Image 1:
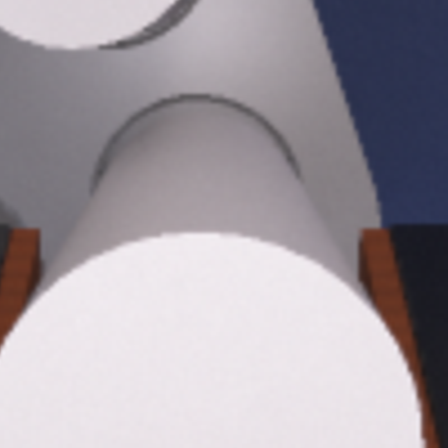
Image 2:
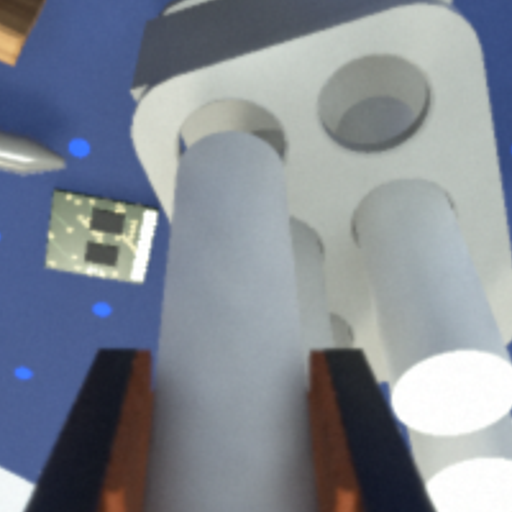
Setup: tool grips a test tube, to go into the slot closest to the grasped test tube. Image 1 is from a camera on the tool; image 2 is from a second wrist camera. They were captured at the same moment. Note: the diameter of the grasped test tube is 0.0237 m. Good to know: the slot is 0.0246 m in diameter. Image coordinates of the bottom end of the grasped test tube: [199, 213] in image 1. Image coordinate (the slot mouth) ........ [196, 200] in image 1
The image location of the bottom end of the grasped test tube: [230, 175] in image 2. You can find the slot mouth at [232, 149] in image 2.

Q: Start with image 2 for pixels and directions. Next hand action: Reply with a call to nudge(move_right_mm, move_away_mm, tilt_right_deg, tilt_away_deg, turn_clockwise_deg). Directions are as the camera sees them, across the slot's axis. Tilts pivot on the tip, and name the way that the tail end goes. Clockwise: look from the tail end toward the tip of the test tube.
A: nudge(0.4, 0.2, 0, 0, 0)
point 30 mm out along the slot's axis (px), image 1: [196, 235]
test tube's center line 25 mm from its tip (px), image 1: [199, 245]
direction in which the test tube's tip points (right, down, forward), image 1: [0.00, 0.02, 1.00]
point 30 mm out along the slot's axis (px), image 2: [232, 228]
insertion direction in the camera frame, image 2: [0.00, -0.61, 0.79]
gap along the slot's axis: 0.0113 m
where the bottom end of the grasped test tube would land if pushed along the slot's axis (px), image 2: [230, 148]
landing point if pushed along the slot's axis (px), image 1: [199, 202]
